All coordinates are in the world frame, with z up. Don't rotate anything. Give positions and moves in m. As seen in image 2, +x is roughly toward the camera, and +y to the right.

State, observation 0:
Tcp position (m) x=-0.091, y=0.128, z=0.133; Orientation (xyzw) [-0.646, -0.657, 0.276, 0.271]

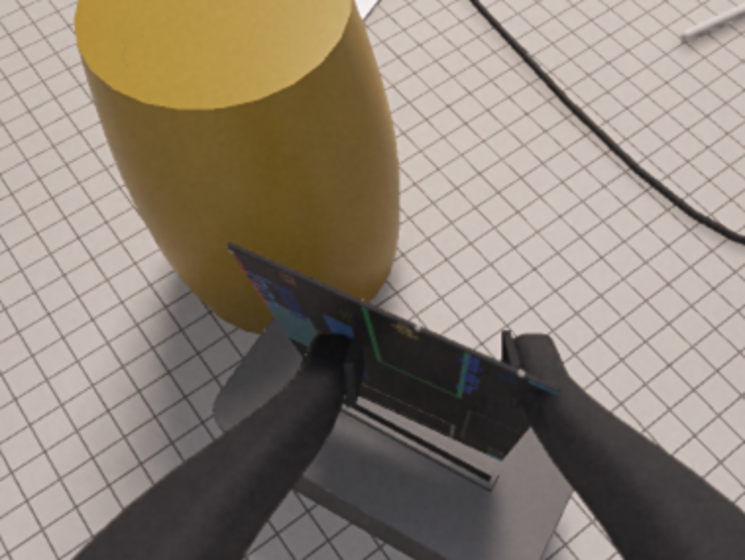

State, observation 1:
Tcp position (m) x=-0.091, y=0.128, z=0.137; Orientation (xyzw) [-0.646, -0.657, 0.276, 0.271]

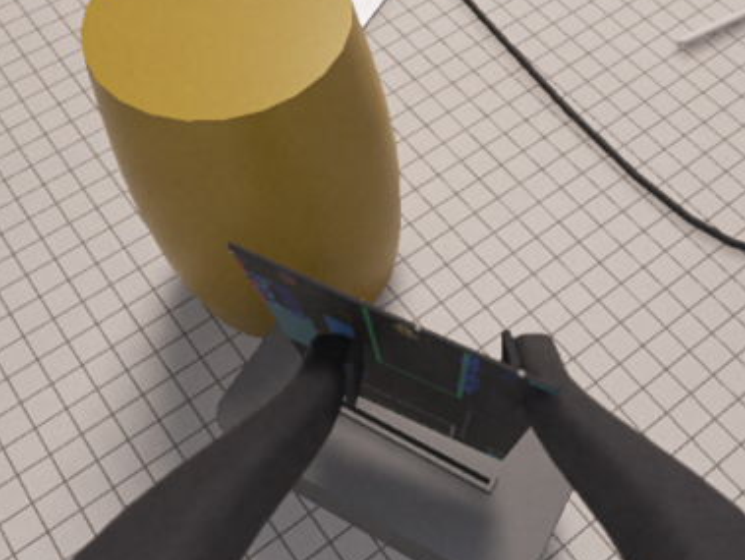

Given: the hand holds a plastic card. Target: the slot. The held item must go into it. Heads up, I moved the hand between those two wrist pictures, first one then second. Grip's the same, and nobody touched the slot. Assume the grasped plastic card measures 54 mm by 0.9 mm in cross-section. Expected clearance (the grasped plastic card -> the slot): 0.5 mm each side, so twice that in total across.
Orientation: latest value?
[-0.646, -0.657, 0.276, 0.271]

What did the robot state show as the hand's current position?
x=-0.091, y=0.128, z=0.137

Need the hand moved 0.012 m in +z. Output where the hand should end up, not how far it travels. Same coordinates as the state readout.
x=-0.091, y=0.128, z=0.149
